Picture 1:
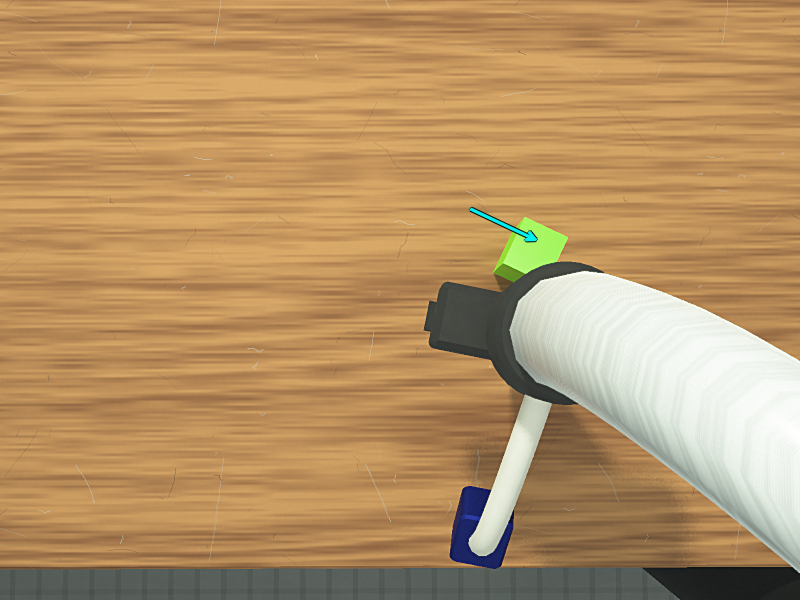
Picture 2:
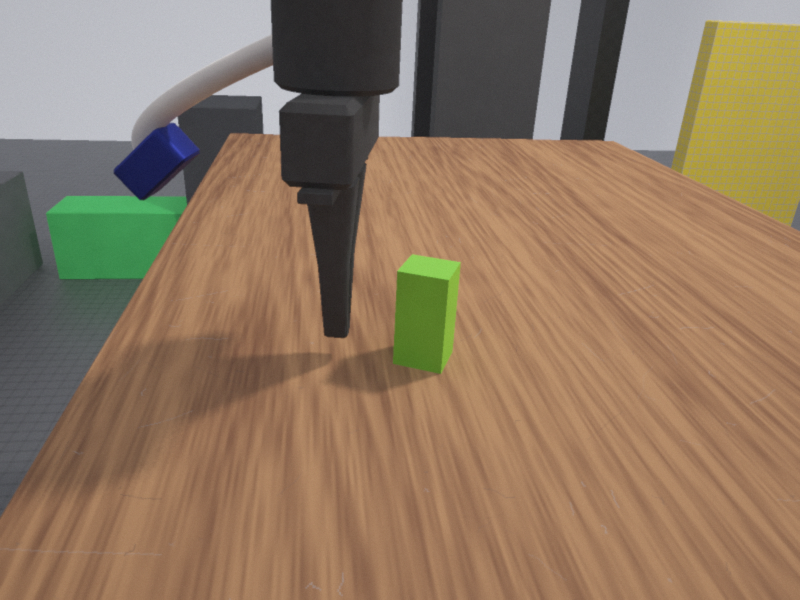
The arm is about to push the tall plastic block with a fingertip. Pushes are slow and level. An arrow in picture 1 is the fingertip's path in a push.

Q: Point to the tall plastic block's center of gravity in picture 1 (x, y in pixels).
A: (528, 255)
